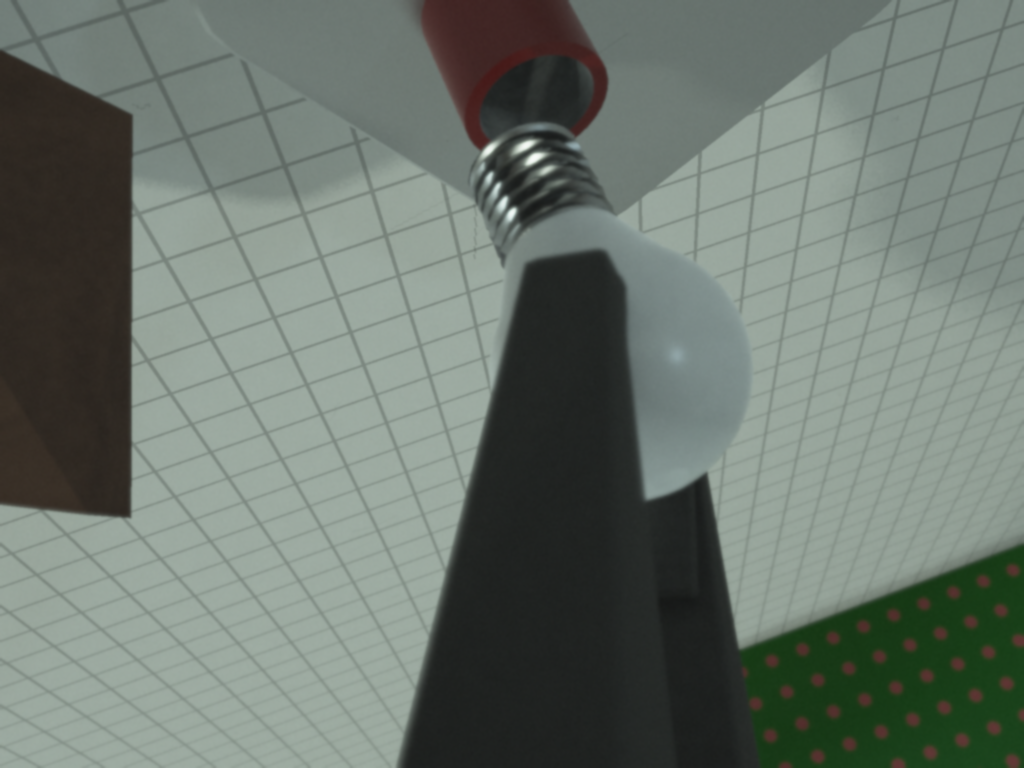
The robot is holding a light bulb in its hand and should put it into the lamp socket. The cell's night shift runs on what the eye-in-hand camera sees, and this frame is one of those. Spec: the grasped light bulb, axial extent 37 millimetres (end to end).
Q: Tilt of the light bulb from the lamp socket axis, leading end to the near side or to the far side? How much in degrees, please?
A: 0.0 degrees
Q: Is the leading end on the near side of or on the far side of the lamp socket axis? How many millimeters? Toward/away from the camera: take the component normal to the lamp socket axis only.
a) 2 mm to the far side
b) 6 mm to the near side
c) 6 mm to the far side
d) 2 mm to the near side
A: d
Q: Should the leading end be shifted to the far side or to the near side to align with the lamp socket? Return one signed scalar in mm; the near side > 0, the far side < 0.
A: -2
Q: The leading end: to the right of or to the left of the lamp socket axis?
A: Left
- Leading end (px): (523, 164)
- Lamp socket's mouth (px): (537, 103)
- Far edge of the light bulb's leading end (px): (539, 197)
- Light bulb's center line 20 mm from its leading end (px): (595, 318)
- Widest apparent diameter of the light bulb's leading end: 116 px
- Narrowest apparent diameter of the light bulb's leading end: 75 px
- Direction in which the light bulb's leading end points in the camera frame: [-0.32, -0.79, 0.52]
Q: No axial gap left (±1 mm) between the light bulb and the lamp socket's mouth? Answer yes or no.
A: No
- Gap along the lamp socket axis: 8 mm
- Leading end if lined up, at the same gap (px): (563, 157)
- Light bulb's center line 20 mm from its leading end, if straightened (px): (595, 318)
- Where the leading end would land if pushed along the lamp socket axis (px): (497, 110)
